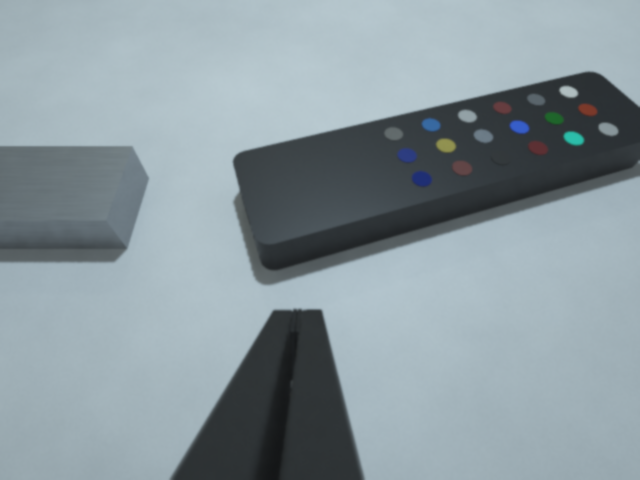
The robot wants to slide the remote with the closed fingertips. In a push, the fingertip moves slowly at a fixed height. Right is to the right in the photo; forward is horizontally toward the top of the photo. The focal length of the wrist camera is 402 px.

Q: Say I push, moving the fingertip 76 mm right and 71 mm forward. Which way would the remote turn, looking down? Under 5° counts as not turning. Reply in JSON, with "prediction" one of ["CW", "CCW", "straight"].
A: {"prediction": "straight"}
